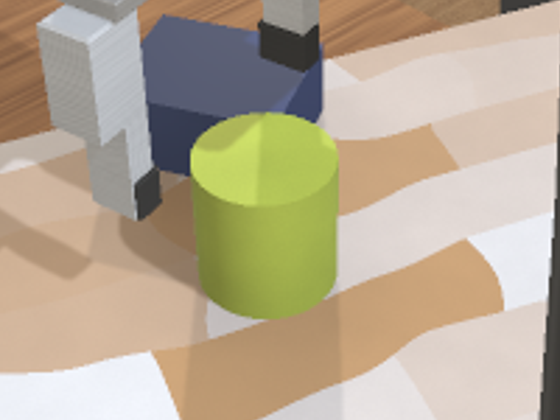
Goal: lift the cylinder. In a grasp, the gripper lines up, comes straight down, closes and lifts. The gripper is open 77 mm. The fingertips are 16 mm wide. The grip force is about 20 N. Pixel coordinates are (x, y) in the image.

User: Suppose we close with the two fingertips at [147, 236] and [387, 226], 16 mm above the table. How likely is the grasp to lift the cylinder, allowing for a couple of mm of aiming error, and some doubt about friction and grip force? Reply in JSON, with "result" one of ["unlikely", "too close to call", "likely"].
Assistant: {"result": "likely"}
